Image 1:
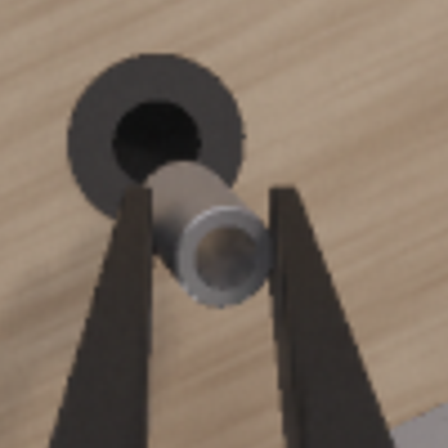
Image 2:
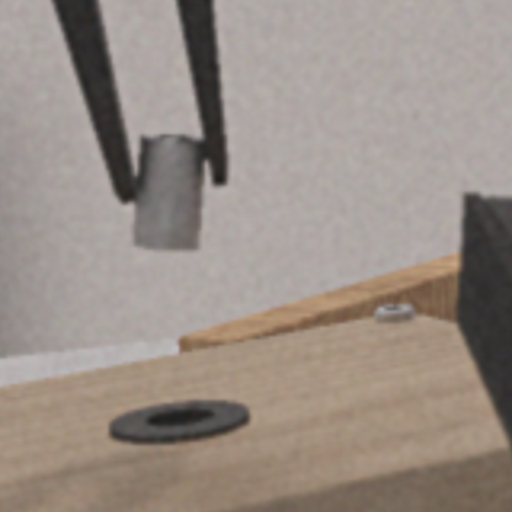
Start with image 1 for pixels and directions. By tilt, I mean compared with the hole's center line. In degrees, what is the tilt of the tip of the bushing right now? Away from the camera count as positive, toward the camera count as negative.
-3.1°
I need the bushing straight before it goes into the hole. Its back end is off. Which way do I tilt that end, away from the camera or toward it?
Toward the camera.
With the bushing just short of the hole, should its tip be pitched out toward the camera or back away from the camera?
Back away from the camera
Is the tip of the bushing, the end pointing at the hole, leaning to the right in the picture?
No
